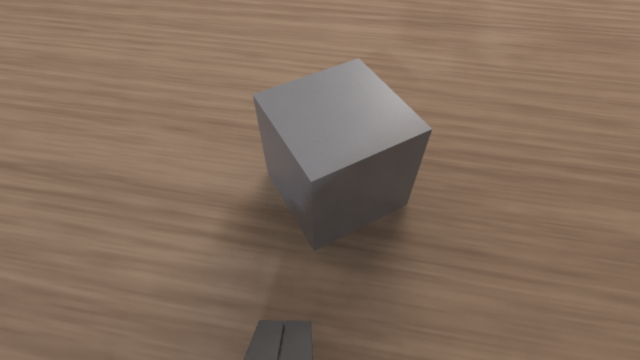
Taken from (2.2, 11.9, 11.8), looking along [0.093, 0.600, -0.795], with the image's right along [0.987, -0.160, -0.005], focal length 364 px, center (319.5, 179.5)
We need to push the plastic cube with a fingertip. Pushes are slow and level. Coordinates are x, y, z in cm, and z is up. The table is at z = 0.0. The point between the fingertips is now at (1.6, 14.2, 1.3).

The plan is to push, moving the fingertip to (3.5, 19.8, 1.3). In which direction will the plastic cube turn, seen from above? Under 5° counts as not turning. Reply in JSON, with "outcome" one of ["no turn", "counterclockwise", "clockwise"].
{"outcome": "clockwise"}

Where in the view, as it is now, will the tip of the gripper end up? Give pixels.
(323, 179)
